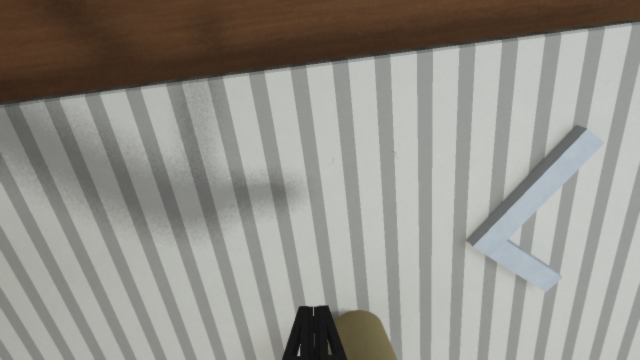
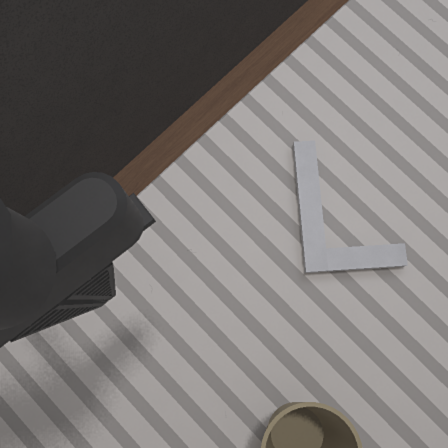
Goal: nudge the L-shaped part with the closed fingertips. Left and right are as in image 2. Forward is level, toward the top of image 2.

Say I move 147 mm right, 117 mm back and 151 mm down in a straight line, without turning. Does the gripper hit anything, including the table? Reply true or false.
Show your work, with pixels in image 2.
Path of the gripper's tip: [105, 297] to [291, 432]
Height above the table: 168 mm to 18 mm
After 188 mm, a finger hits the cup at [280, 430].
Answer: true
